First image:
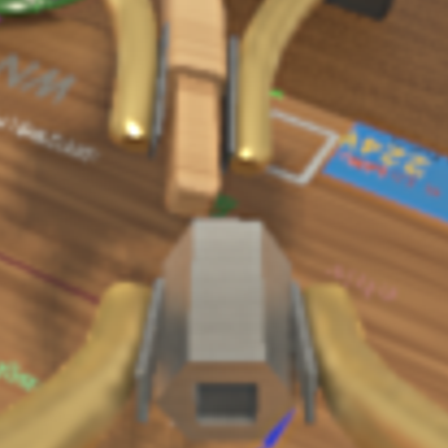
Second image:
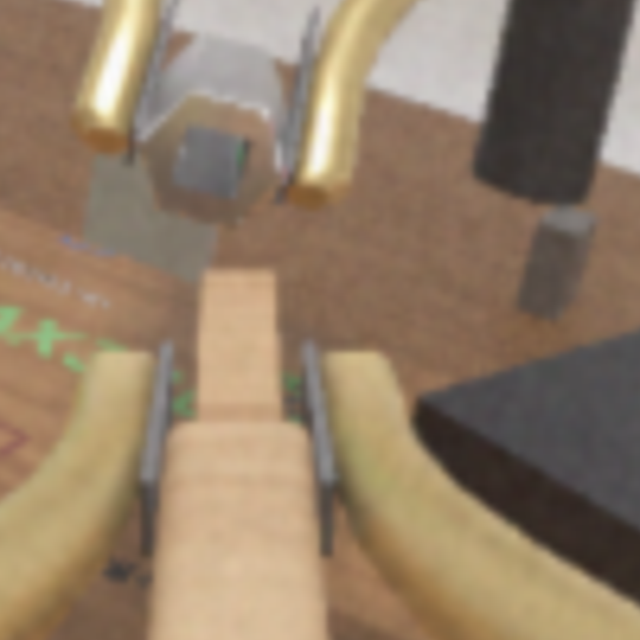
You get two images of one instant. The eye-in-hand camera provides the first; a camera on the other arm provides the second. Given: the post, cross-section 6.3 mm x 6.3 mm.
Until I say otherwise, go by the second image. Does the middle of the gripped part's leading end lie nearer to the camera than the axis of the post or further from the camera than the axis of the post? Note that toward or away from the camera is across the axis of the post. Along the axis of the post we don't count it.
nearer
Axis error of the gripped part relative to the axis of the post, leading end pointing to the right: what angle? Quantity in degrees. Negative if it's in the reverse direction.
-2
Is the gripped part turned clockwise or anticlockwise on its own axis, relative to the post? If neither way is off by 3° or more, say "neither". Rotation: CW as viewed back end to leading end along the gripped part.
anticlockwise
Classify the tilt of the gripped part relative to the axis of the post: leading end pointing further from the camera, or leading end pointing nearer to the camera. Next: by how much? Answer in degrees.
1° nearer
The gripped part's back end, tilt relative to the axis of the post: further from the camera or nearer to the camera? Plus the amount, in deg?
1° further
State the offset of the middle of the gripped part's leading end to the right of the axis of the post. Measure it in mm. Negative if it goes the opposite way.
-3
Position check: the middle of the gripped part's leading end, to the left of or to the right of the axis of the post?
left
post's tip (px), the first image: [192, 202]
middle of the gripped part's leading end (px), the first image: [226, 261]
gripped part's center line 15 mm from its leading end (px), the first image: [226, 350]
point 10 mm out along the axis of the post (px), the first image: [193, 249]
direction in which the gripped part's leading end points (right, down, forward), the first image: [-0.01, -0.67, 0.74]
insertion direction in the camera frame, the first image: [-0.04, -0.67, 0.74]
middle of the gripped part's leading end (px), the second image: [211, 161]
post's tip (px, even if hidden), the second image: [238, 299]
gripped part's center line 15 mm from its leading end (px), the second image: [218, 115]
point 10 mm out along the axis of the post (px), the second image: [238, 253]
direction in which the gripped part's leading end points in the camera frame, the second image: [-0.03, 0.43, -0.90]
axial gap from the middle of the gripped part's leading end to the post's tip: 19 mm
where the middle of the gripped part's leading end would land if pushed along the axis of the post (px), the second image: [208, 235]
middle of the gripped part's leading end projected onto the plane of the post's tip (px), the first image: [222, 171]
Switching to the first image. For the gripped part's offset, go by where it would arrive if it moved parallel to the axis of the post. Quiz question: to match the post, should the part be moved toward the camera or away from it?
Away from it
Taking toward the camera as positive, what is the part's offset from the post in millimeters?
5 mm
